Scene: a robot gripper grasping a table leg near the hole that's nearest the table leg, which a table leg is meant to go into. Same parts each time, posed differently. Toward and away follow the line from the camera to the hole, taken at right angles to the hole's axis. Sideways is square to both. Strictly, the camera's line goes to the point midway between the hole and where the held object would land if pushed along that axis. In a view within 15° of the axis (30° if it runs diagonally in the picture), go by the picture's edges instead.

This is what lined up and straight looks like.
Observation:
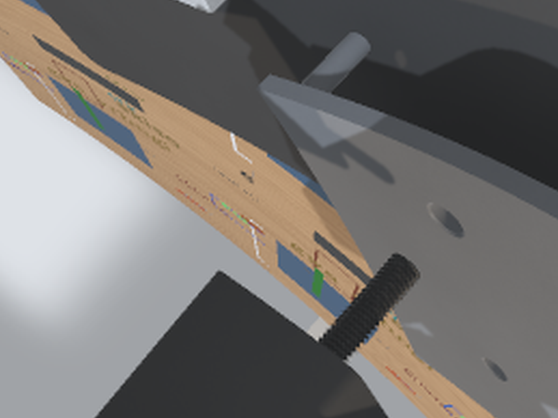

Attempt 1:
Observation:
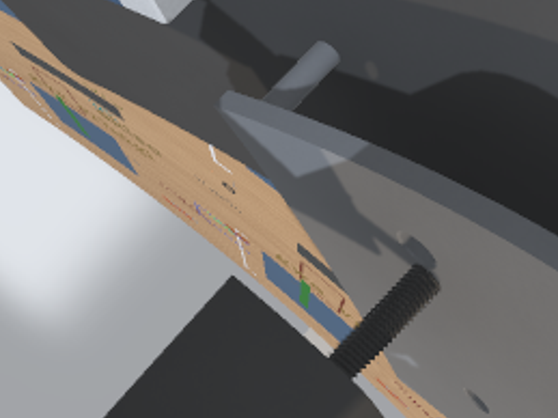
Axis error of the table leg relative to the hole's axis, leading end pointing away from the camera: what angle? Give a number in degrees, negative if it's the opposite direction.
-3
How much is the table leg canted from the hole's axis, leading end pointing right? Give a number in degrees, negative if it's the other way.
3
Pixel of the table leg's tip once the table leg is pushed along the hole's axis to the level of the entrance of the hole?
(429, 274)

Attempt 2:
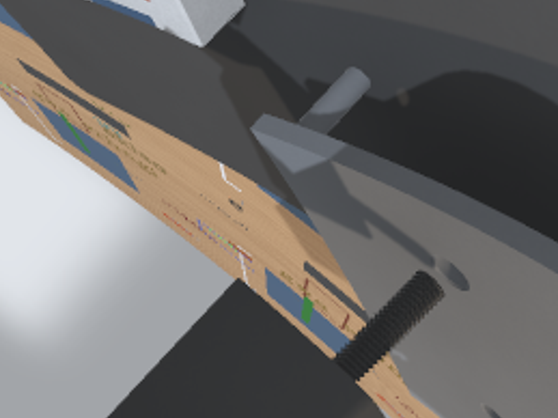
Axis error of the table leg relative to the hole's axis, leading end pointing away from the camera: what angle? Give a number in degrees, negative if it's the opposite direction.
-4
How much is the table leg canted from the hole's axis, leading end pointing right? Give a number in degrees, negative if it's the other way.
4
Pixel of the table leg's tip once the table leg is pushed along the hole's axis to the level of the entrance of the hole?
(442, 270)

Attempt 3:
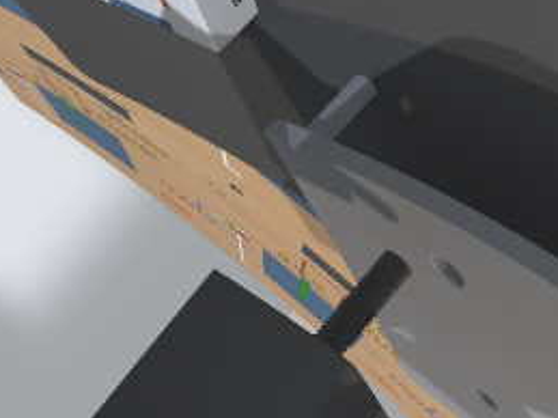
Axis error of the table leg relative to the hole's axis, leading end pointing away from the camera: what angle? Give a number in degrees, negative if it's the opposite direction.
1
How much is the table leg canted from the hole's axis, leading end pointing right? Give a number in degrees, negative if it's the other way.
-1
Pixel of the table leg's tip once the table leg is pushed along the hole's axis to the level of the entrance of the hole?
(419, 237)

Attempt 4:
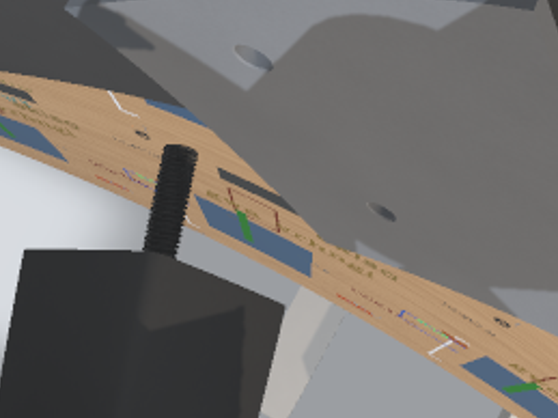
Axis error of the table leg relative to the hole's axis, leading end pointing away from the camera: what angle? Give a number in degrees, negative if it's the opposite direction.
4
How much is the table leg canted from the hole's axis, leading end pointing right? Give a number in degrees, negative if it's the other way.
-16
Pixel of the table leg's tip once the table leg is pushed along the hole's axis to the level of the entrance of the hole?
(238, 49)

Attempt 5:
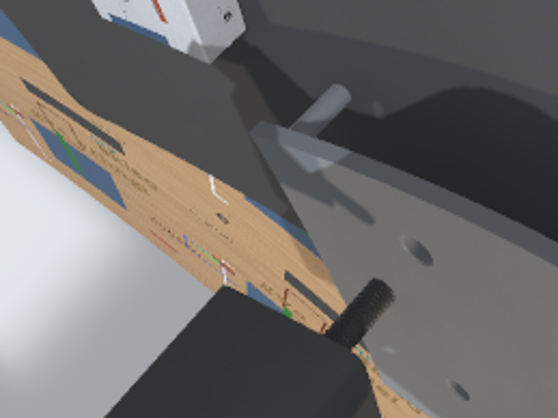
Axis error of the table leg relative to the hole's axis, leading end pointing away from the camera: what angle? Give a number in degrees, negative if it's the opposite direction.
7
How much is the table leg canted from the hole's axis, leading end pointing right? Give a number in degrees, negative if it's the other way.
0
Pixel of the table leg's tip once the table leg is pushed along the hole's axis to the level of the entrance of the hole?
(414, 253)

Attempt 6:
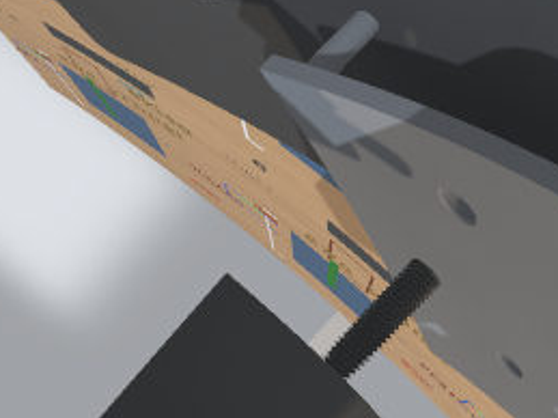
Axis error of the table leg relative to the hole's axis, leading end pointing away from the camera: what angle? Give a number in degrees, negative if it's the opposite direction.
-3
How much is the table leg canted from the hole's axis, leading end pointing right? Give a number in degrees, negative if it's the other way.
1
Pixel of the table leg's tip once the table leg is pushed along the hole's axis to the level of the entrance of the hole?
(471, 220)

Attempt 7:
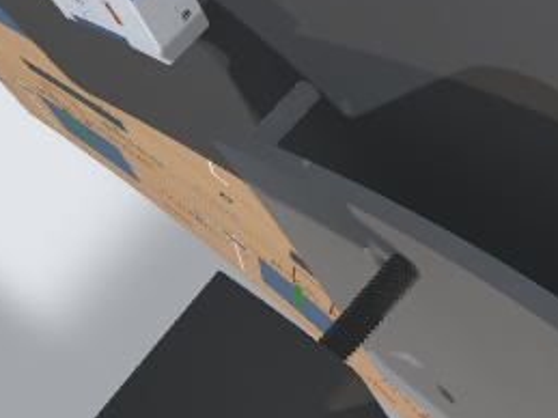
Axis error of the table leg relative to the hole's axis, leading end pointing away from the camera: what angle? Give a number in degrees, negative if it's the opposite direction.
0
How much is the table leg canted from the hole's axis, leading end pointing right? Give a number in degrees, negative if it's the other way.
0
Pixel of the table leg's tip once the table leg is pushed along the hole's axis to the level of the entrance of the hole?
(407, 264)
